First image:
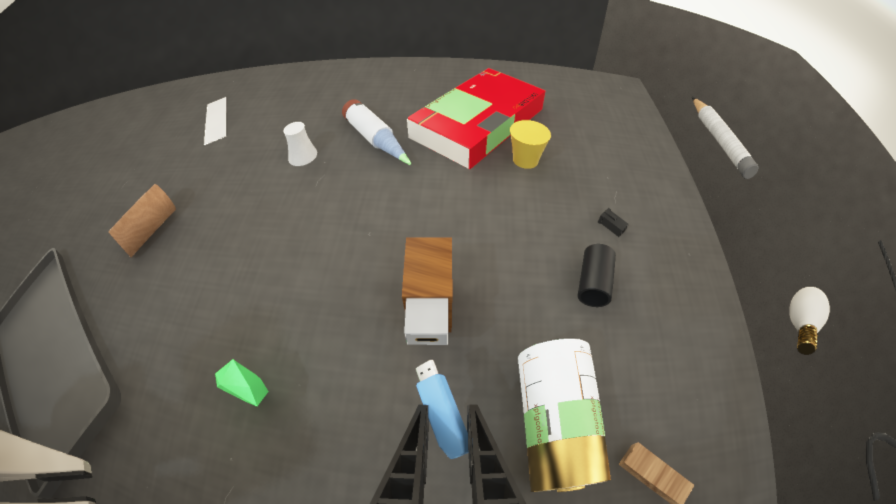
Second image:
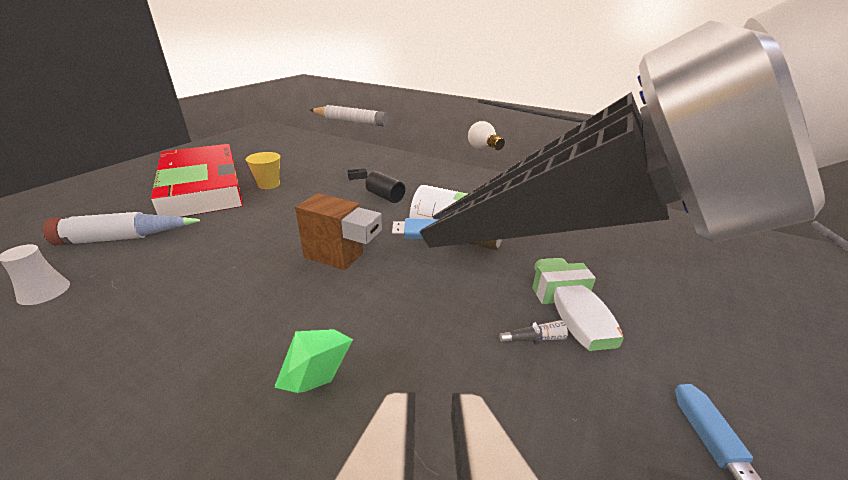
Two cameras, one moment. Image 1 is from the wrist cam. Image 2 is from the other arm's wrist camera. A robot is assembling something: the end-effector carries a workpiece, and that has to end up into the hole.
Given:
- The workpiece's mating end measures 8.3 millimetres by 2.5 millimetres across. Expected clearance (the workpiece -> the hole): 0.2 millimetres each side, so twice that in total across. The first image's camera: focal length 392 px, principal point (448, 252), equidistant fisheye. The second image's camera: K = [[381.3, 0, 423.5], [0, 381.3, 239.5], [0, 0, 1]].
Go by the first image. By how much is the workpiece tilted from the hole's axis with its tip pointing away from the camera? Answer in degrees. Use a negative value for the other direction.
2
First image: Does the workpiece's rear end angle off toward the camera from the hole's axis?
Yes
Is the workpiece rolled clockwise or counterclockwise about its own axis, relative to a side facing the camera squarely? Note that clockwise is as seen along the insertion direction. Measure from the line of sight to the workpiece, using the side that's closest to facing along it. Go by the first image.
Counterclockwise
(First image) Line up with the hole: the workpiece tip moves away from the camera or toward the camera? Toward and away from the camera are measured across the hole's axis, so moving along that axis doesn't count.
Away
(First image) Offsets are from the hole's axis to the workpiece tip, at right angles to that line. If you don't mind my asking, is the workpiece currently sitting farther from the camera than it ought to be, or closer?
closer
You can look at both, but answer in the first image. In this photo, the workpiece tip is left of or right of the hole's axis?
Left
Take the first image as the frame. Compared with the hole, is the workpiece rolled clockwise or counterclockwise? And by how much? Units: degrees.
Counterclockwise, 29°
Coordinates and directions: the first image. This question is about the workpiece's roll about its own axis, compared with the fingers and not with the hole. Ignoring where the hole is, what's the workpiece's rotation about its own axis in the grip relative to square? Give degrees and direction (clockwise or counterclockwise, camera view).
29° counterclockwise
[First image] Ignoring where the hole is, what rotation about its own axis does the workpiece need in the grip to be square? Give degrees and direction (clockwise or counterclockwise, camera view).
29° clockwise
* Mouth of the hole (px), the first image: (426, 339)
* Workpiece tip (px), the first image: (424, 364)
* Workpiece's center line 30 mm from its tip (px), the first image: (451, 434)
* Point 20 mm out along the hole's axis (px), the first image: (425, 385)
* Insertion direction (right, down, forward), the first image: [0.00, -0.81, 0.59]
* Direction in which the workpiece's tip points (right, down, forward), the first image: [-0.35, -0.75, 0.56]
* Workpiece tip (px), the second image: (392, 227)
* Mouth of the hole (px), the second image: (374, 228)
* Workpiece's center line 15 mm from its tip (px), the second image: (419, 228)
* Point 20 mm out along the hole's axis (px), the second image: (405, 236)
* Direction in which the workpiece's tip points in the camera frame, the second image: [-1.00, -0.04, 0.05]
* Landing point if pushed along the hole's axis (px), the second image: (373, 222)
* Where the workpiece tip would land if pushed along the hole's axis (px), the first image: (425, 335)
